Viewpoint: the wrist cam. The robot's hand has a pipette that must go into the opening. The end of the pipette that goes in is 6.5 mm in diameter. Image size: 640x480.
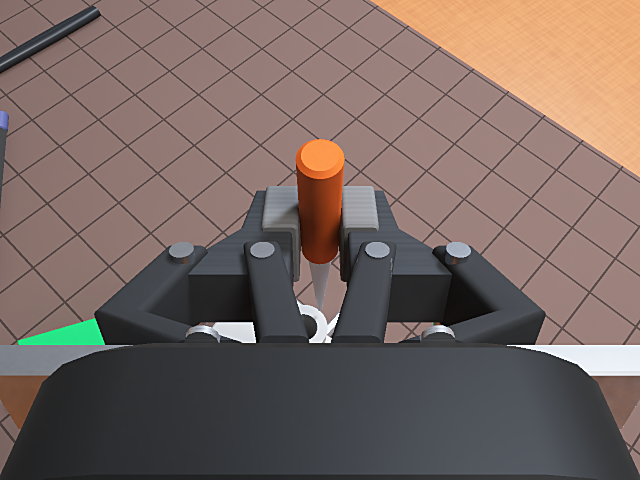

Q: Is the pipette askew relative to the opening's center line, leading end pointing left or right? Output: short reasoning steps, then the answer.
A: Leading end at (319, 309)
50 mm back along its center line: (319, 230)
If it were straight, that would be at (328, 232)
The difference has a component of 8.2 px left
At about 4.42 px/mm, that's 8.2 / 4.42 = 1.9 mm
Its tail end leans asin(1.9 / 50) = 2° that way, so its leading end points right
Answer: Right
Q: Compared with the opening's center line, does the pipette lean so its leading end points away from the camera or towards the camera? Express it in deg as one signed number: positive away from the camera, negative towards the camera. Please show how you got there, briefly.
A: Leading end at (319, 309)
50 mm back along its center line: (319, 230)
If it were straight, that would be at (328, 232)
The difference has a component of 1.2 px away from the camera
At about 3.9 px/mm, that's 1.2 / 3.9 = 0.3 mm
Its tail end leans asin(0.3 / 50) = 0° that way
Answer: 0
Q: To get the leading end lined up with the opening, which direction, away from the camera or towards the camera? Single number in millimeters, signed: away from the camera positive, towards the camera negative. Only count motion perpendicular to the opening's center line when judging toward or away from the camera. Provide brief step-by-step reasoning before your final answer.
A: Leading end at (319, 309), opening at (303, 327)
Gap along the axis ≈ 3.0 mm
Pushed straight in, it lands at (319, 312)
Its miss has a component of 15.8 px away from the camera
Scale that way ≈ 3.1 px/mm
Offset = 15.8 / 3.1 = 5.1 mm
Answer: -5.1
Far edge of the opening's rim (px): (304, 314)
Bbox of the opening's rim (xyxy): [289, 314, 317, 340]
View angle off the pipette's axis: 21 degrees
